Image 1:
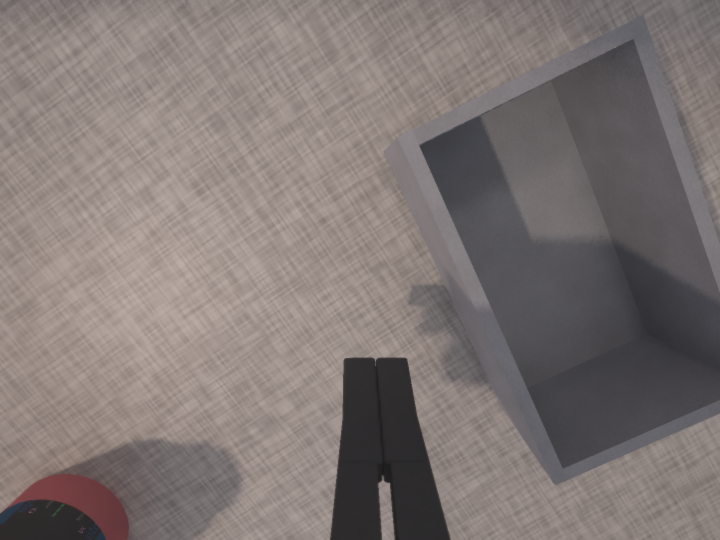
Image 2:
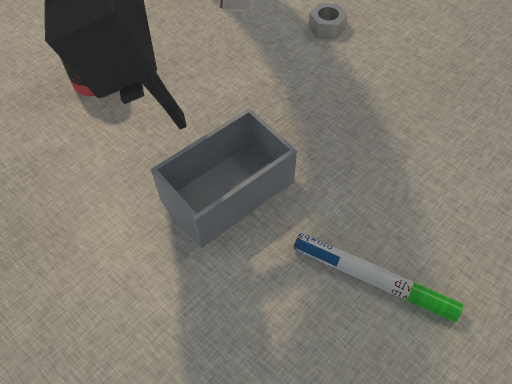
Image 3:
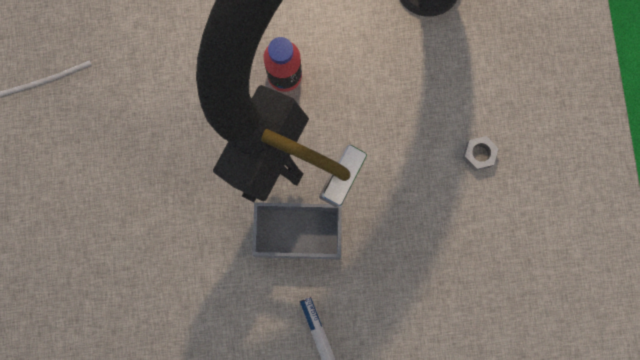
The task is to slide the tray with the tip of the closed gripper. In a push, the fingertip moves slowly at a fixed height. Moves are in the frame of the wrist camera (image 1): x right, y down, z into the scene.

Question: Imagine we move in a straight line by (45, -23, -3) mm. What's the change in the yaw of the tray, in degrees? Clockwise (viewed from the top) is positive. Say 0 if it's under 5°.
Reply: 0
